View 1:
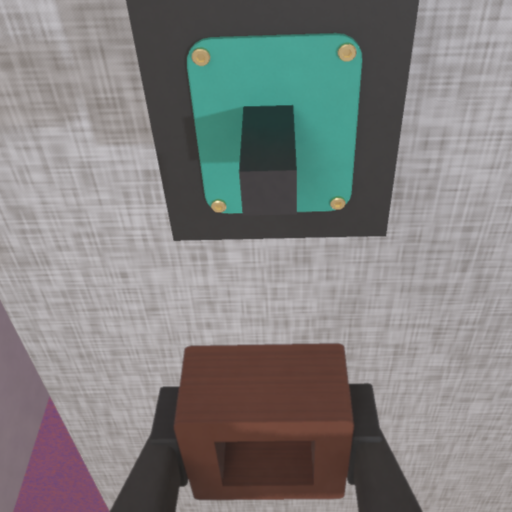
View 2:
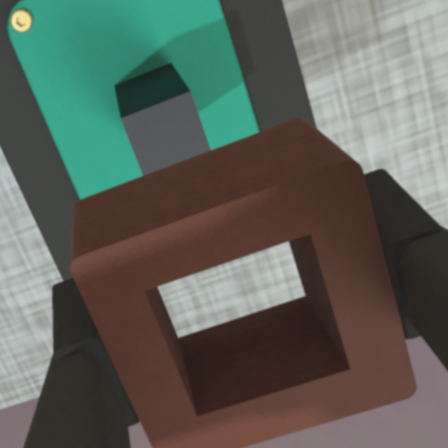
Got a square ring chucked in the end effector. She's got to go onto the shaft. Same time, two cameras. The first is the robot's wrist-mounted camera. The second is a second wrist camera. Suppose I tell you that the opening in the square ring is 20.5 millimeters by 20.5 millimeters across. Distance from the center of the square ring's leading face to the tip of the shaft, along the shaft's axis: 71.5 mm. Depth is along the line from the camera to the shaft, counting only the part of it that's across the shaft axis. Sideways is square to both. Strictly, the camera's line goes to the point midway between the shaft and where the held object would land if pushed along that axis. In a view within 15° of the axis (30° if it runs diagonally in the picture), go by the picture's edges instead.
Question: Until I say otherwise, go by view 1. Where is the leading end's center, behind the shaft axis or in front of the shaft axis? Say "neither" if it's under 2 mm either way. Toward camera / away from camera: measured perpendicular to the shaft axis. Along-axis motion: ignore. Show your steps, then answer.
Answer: View 1: leading end at [266, 388], shaft at [268, 193]
View 2: leading end at [221, 262], shaft at [167, 138]
Let g be the gap along the axis, d the offset away from view 1's camera, and s the offset to the right in view 1
s ≈ -0.3 mm
In view 1 it looks 46.0 mm out along the axis: 0.63 g + 0.78 d = 46.0
In view 2 it looks 20.3 mm out along the axis: 0.3 g - 0.95 d - 0.07 s = 20.3
Solving: g = 71.5 mm, d = 1.2 mm
=> neither
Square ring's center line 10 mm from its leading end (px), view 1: [266, 427]
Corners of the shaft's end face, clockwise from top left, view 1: [238, 171], [296, 170], [297, 214], [242, 215]
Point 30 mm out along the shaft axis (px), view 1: [268, 259]
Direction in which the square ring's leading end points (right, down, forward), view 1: [0.01, -0.68, 0.73]
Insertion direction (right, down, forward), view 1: [0.01, -0.68, 0.73]
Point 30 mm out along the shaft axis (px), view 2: [184, 178]
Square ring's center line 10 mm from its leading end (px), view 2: [235, 296]
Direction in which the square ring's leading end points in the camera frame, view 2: [0.02, -0.40, 0.92]
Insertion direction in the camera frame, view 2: [0.02, -0.40, 0.92]
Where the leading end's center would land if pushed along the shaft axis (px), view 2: [166, 132]
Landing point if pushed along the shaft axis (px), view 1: [267, 197]
